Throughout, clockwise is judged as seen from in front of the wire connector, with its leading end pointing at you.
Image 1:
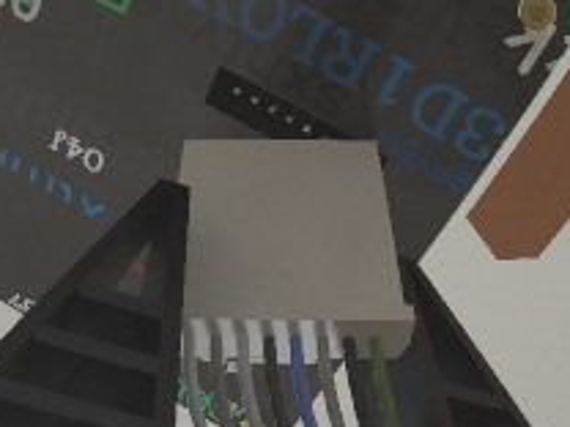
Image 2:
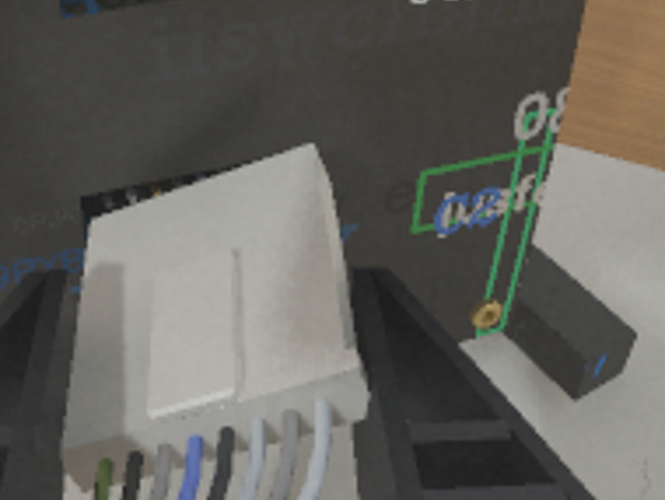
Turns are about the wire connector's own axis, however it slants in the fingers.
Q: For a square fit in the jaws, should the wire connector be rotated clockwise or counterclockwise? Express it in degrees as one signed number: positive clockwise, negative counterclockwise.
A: -22
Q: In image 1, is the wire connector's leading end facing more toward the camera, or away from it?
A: away
